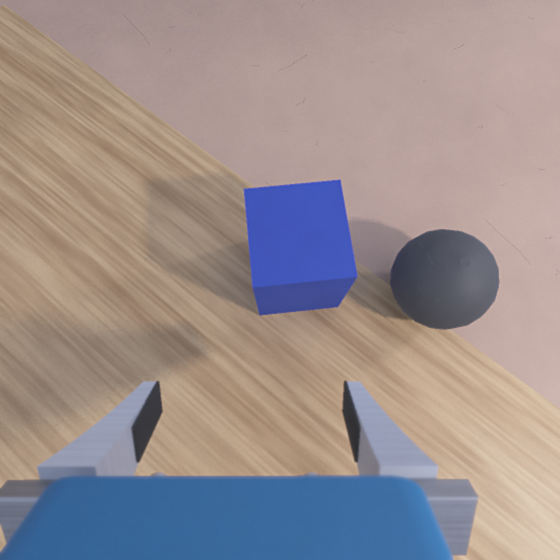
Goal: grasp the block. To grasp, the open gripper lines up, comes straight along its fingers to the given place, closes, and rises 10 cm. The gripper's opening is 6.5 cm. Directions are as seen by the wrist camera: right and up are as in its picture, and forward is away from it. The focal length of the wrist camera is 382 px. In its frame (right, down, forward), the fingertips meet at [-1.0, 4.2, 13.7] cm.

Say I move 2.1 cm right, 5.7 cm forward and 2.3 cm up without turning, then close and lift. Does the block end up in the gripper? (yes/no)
no

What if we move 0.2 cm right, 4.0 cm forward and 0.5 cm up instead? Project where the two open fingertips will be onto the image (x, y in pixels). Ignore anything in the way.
[192, 358] and [332, 358]

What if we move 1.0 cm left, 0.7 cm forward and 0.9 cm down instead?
[141, 414] and [313, 413]

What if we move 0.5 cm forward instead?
[165, 391] and [340, 391]

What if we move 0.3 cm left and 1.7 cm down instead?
[154, 442] and [335, 442]

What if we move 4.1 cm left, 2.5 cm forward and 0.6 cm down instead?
[82, 393] and [235, 393]

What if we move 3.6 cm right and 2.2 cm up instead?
[260, 335] and [442, 335]

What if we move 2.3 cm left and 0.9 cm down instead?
[98, 420] and [279, 420]
